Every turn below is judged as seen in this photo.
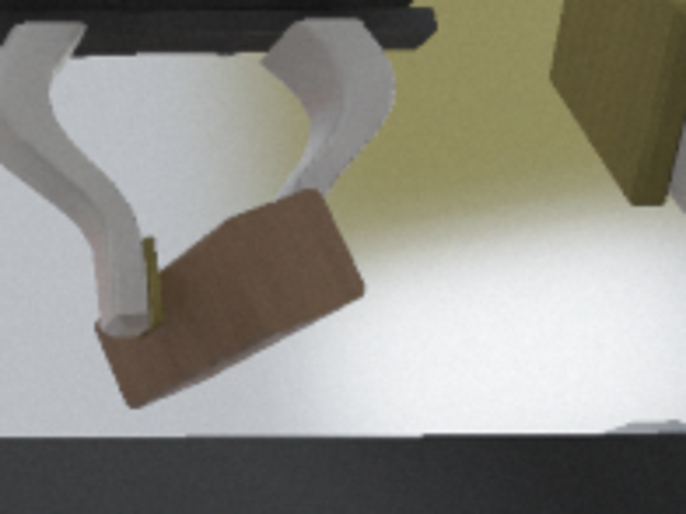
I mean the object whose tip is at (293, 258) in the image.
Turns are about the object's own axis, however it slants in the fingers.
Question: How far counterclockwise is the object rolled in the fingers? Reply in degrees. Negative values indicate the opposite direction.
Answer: 17.7
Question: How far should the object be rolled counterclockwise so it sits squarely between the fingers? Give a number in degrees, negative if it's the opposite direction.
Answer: -17.7
